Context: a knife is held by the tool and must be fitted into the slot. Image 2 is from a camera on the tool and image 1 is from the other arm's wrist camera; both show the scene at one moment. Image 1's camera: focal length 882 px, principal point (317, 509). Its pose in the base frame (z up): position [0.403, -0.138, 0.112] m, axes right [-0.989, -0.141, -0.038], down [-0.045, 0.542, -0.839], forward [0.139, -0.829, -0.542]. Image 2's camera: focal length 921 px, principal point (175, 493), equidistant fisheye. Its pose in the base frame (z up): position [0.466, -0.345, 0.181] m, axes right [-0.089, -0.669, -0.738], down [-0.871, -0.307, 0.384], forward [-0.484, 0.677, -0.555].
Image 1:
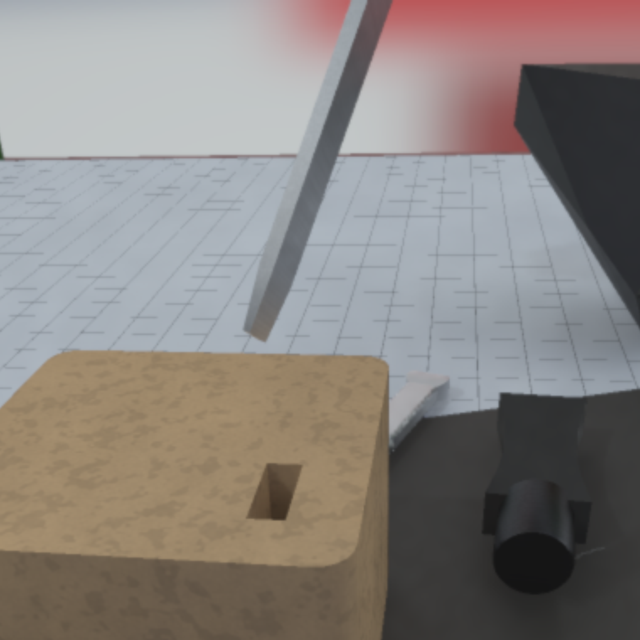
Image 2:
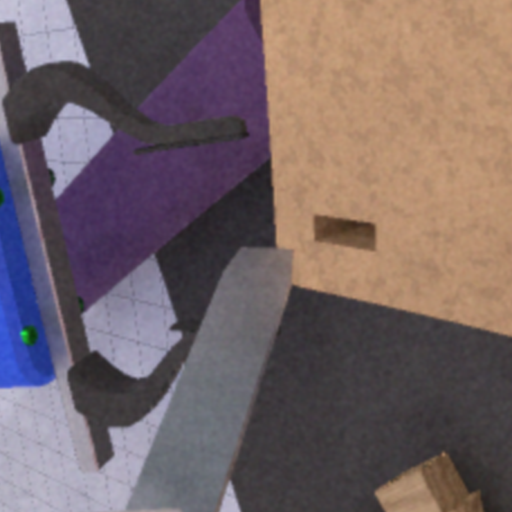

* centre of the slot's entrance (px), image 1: (275, 490)
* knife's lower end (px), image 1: (254, 336)
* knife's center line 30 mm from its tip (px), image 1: (336, 102)
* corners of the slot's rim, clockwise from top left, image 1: (266, 463), (303, 464), (285, 520), (245, 518)
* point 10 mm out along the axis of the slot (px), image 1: (270, 426)
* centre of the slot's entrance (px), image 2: (344, 232)
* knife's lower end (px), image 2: (267, 250)
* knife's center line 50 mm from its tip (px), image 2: (190, 462)
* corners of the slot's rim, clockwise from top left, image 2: (313, 214), (375, 223), (376, 252), (314, 241)
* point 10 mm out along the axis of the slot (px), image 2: (309, 243)
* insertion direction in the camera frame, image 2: [0.74, -0.38, 0.56]
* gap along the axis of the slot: 22.1 mm
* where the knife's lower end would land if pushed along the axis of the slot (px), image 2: (348, 225)
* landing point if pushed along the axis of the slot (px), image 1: (266, 486)

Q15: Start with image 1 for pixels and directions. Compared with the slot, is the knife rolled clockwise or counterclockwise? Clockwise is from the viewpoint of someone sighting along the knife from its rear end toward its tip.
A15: clockwise

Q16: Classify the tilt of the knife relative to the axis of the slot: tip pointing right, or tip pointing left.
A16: left

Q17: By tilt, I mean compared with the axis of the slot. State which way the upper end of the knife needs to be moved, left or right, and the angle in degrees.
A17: Left, 24 degrees

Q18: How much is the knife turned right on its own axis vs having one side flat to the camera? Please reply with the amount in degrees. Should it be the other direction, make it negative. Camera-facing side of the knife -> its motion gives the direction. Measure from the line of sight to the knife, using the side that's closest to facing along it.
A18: -15

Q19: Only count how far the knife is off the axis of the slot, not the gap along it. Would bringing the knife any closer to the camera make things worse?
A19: No

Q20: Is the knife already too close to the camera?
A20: No

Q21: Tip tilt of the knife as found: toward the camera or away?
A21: As found, the tip is tilted 25° toward the camera.

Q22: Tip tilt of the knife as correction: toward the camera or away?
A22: As correction, the tip should be tilted 25° away from the camera.

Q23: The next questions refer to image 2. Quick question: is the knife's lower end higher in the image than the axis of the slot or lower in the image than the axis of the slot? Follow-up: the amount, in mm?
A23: higher, 1.0 mm
